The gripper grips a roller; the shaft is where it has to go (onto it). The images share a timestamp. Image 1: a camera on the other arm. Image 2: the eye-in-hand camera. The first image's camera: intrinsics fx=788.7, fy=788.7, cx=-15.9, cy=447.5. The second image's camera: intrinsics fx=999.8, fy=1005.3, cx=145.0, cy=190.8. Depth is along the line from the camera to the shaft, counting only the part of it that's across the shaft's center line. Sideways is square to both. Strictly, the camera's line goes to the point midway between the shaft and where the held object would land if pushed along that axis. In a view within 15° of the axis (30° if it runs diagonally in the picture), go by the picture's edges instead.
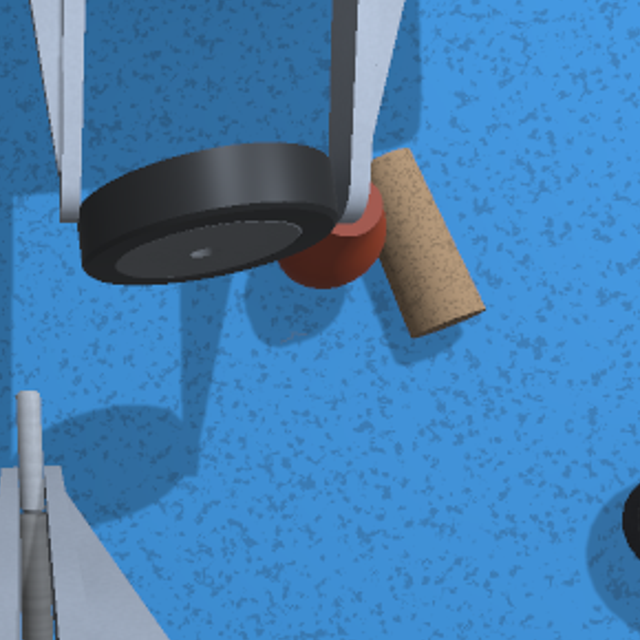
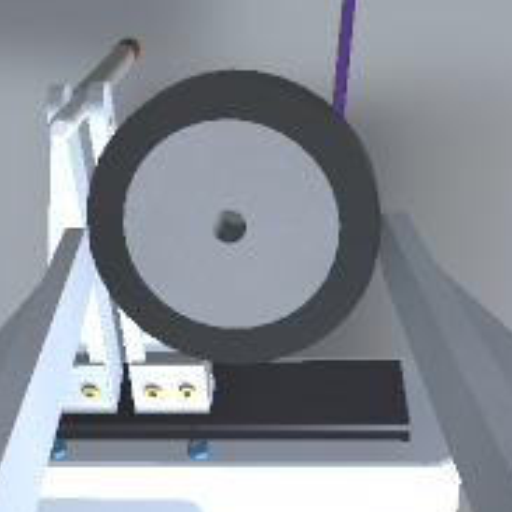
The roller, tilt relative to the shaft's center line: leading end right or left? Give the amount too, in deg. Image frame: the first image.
Right, 5°

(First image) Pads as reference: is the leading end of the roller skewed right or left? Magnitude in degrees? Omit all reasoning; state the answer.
Right, 8°

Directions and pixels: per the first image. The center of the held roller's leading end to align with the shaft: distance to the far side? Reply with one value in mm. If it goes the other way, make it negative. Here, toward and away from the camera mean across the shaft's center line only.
+5

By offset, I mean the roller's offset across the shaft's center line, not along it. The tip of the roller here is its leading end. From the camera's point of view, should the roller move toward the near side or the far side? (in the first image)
Toward the far side.

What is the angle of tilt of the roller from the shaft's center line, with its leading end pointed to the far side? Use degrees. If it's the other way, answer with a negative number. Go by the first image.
-2

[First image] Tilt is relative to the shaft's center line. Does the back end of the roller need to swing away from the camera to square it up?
No
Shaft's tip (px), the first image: (27, 390)
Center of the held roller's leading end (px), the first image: (205, 252)
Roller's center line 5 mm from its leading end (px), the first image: (202, 224)
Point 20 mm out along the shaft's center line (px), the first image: (23, 284)
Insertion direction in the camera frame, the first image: [0.04, 1.00, 0.00]
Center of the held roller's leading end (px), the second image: (237, 208)
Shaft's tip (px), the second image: (59, 128)
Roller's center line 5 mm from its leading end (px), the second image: (233, 217)
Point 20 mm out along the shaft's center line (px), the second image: (33, 158)
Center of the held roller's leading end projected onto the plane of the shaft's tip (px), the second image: (242, 168)
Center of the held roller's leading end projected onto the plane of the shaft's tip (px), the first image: (210, 379)

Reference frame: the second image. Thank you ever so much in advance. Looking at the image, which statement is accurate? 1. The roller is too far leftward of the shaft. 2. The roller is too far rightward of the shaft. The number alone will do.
2
